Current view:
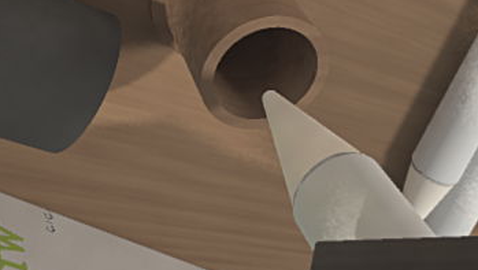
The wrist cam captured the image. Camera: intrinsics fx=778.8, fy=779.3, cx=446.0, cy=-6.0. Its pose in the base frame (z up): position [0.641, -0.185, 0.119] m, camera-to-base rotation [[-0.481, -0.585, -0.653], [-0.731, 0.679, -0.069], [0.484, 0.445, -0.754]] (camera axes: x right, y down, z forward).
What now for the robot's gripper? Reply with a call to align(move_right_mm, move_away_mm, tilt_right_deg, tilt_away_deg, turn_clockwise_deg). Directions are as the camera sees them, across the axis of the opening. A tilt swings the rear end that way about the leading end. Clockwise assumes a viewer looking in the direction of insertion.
align(1.3, -1.3, -3, 0, 0)

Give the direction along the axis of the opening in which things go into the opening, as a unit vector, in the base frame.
[0.00, 0.00, -1.00]

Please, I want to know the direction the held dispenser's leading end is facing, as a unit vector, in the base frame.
[0.01, 0.06, -1.00]

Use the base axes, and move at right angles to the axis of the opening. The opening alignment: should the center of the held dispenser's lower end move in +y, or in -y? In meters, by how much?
-y, 0.002 m
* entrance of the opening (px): (267, 74)
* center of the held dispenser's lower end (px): (269, 96)
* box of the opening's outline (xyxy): [213, 27, 317, 119]
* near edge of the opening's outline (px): (245, 35)
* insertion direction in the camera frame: [-0.48, -0.44, 0.75]
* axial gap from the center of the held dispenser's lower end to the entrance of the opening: 0.003 m
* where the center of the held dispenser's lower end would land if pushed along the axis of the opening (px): (262, 84)
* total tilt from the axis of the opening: 3°
